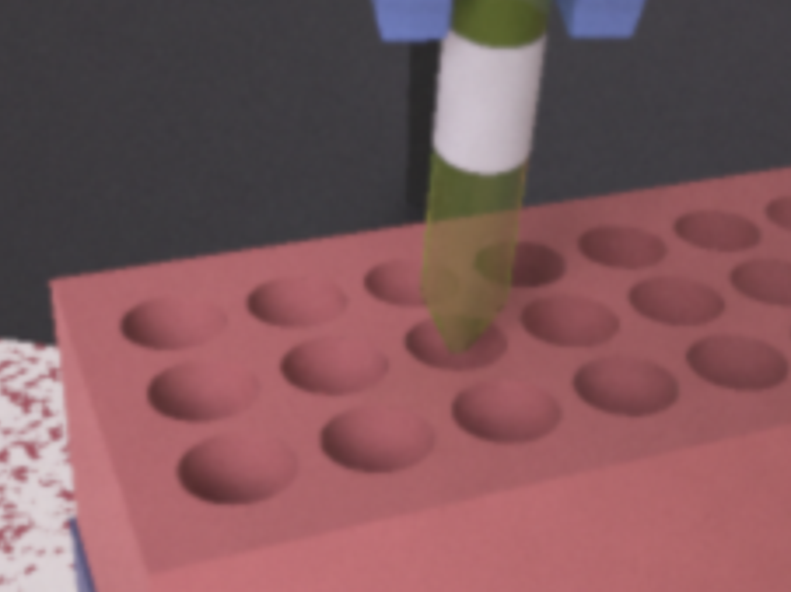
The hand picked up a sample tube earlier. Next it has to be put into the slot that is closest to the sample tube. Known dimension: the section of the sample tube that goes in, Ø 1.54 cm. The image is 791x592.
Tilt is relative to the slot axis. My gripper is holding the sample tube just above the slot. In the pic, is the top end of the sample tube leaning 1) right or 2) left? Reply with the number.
1
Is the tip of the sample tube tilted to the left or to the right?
The tip is tilted to the left.
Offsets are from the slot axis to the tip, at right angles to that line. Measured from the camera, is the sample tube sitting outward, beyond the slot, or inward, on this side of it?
Inward
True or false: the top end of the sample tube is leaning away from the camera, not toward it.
False
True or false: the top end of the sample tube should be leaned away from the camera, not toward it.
True
